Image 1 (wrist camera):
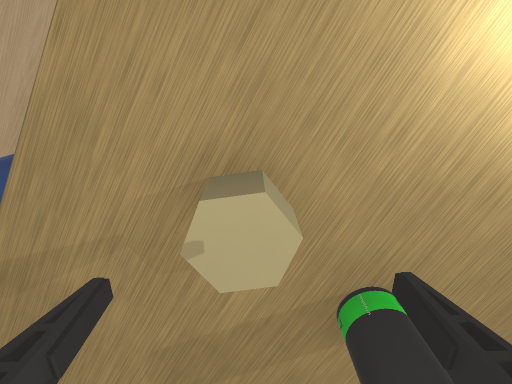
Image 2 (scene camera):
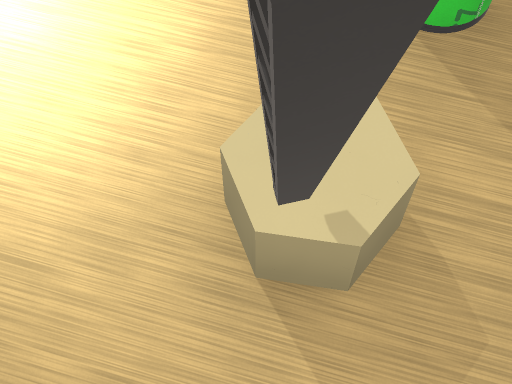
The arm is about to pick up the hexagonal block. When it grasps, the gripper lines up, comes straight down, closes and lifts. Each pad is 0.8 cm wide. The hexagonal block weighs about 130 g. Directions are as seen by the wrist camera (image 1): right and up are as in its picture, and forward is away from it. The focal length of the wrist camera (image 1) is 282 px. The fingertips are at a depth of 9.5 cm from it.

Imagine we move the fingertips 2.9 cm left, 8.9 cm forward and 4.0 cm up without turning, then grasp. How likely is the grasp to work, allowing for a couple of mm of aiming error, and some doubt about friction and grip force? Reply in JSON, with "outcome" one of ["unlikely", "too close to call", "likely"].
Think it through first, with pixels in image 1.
Open fingertips: (137, 180) and (282, 178)
Their height above the table: 0.9 cm
Way in: clear.
The fingers overlap it by 3.4 cm from their tips.
They meet a corner or a slope.
That's too steep for friction to hold.
Answer: {"outcome": "unlikely"}

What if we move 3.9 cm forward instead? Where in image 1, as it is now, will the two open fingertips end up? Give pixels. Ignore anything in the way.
(153, 259) and (353, 256)

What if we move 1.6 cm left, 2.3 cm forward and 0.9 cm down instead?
(101, 290) and (327, 286)
